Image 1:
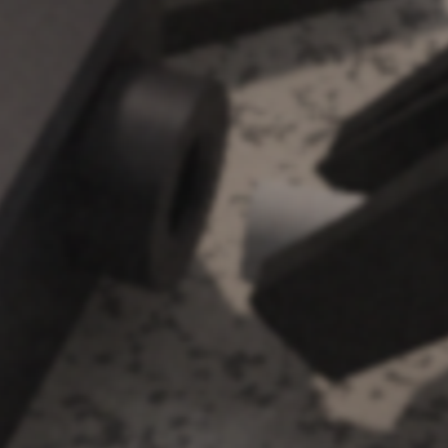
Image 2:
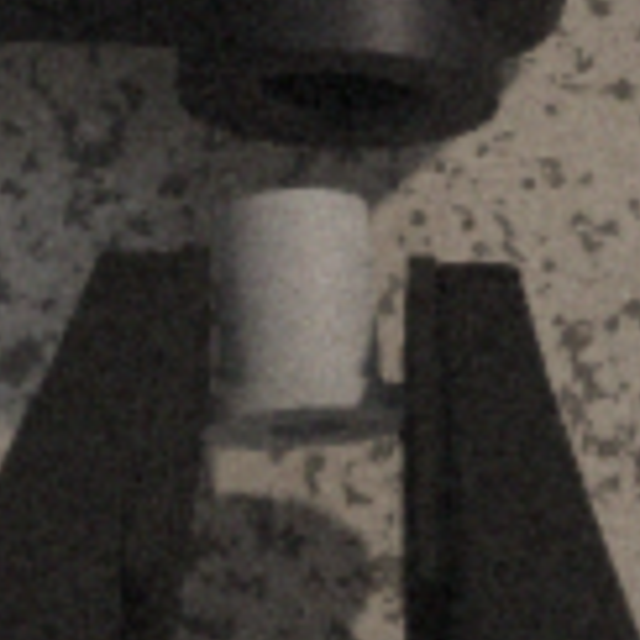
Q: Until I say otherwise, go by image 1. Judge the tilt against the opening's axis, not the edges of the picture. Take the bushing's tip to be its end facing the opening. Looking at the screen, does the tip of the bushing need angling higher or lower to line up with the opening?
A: Higher

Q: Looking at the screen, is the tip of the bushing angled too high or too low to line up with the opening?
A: Too low

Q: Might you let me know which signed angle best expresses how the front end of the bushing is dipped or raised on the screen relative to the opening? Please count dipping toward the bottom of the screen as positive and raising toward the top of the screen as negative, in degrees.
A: +6°

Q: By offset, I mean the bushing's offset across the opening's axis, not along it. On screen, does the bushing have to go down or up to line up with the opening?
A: Up

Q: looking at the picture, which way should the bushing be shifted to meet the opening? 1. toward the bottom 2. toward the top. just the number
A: 2

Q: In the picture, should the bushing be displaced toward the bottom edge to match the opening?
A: No

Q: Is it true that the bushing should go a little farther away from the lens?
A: Yes

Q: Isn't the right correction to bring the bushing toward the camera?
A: No

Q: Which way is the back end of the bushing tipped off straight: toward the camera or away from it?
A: The back end is tipped away from the camera.
